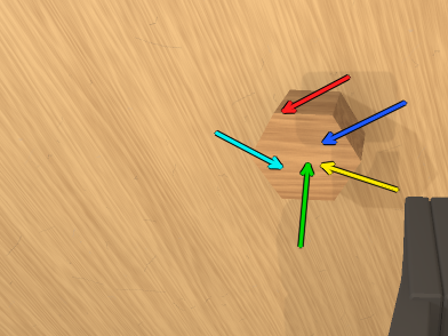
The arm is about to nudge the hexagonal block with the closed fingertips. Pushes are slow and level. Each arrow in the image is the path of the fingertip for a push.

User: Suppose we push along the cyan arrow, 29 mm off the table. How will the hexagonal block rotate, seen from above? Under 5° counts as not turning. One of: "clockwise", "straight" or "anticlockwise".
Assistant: anticlockwise
